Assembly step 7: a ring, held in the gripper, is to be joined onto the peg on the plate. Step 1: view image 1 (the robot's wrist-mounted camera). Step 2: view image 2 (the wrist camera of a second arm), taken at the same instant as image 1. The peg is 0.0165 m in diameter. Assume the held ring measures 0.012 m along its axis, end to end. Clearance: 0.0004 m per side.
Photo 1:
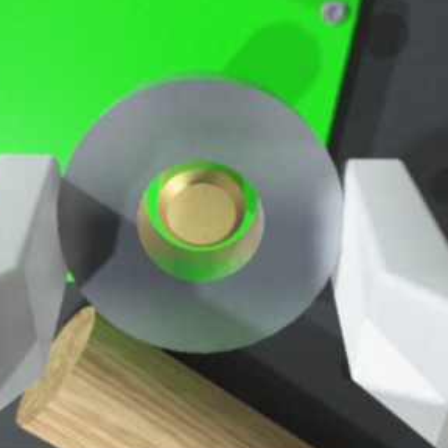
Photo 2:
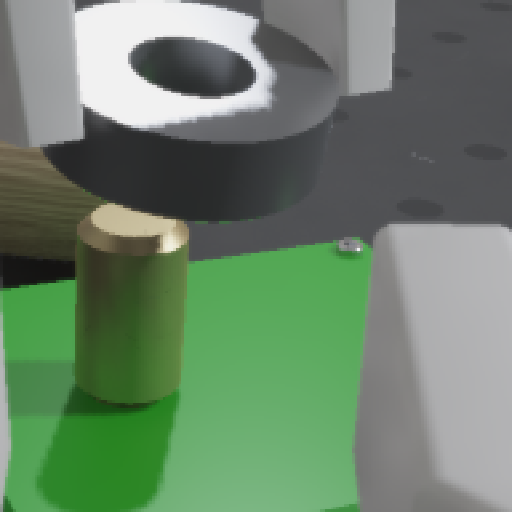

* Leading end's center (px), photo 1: (201, 197)
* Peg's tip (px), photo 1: (201, 214)
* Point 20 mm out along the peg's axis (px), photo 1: (200, 276)
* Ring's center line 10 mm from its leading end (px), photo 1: (200, 218)
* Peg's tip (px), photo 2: (134, 218)
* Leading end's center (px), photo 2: (179, 143)
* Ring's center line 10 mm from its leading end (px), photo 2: (190, 78)
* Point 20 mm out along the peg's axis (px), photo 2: (139, 88)
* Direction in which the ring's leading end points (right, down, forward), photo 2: [-0.16, 0.82, 0.54]
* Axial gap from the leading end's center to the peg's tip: 15.8 mm
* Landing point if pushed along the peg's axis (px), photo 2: (174, 249)
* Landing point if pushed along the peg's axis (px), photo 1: (202, 156)
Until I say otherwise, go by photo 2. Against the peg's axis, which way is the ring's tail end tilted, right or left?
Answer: Right
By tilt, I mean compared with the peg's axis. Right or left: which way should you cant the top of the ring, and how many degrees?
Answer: Left, 6 degrees
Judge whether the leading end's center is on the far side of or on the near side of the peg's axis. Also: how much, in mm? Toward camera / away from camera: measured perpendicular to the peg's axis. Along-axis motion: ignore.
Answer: 9.7 mm to the near side
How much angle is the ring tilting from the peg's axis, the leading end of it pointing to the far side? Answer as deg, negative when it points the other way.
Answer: 9
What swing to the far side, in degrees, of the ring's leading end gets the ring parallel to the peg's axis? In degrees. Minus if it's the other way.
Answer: -9
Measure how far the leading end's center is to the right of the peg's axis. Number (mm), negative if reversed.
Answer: 5.9
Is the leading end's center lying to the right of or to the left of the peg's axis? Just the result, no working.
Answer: Right
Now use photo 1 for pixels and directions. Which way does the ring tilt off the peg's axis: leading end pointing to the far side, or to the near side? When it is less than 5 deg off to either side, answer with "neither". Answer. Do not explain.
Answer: Far side
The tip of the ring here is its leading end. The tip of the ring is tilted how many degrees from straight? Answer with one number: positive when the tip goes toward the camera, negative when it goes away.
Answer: -10°
